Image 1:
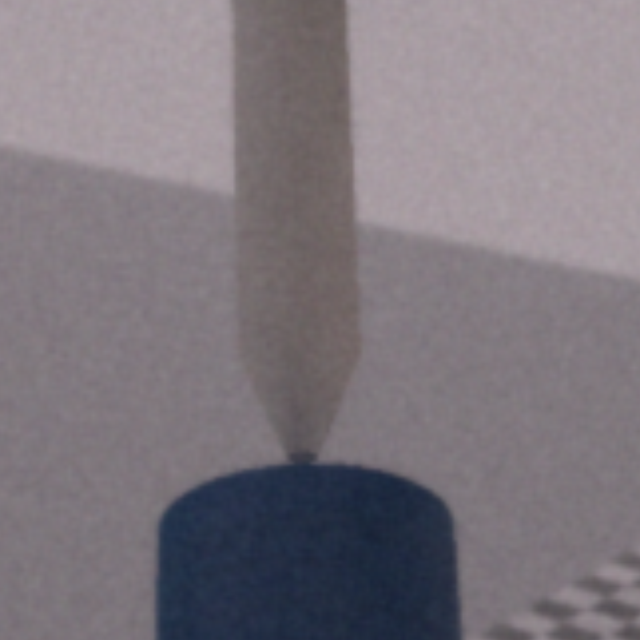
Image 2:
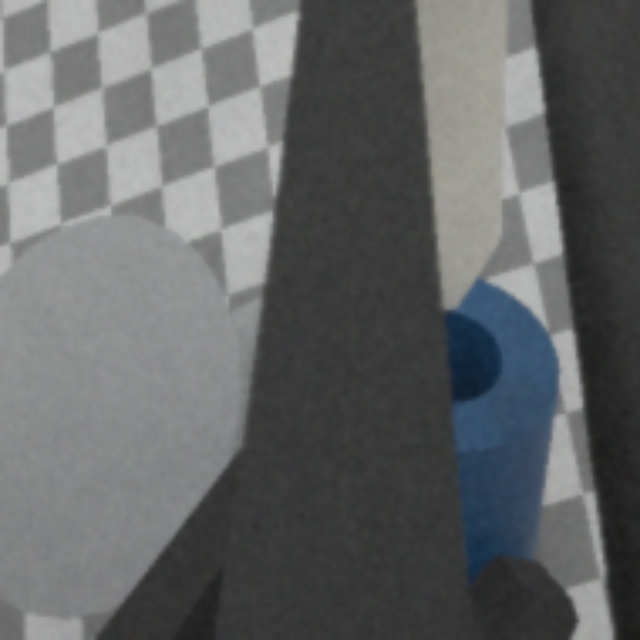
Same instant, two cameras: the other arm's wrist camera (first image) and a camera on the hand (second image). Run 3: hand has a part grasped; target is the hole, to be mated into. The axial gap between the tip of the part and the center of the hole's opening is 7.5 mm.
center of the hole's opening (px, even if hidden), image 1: [305, 532]
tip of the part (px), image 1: [302, 457]
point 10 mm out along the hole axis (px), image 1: [301, 432]
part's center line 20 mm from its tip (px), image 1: [296, 258]
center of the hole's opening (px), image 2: [440, 354]
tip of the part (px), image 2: [447, 299]
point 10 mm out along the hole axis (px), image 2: [449, 280]
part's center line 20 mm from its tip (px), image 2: [449, 153]
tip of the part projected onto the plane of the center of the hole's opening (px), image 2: [441, 354]
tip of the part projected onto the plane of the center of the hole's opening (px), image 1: [305, 532]

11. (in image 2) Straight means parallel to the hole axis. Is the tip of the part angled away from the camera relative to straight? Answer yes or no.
yes

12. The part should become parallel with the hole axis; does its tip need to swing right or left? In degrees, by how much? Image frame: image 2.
5° left
